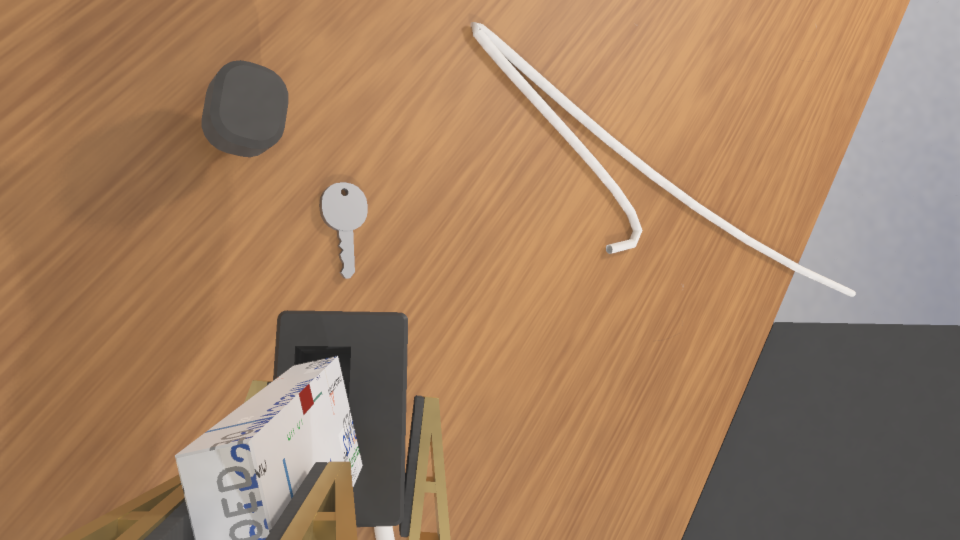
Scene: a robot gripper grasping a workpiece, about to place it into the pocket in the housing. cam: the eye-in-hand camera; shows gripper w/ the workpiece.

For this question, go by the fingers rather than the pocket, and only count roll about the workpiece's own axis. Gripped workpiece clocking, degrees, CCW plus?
+13°
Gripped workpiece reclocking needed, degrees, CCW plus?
-13°
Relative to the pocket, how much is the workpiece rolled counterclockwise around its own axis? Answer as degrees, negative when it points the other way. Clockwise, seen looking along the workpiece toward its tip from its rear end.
13
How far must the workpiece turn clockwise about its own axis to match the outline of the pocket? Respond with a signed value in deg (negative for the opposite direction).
13
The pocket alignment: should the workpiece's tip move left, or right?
left
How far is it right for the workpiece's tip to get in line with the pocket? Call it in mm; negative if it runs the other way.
-2.4
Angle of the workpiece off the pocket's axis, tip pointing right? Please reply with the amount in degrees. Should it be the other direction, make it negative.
7
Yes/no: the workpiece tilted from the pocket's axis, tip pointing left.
no
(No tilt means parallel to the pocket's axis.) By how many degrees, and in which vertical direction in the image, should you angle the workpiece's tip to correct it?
15° down
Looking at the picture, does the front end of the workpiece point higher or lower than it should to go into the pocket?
higher
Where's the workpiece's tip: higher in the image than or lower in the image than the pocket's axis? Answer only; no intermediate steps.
lower
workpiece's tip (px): (328, 415)
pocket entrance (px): (320, 407)
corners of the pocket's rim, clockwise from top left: (295, 345), (351, 346), (346, 470), (287, 471)
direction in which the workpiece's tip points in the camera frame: [-0.04, -0.03, 1.00]
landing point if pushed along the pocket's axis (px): (329, 415)
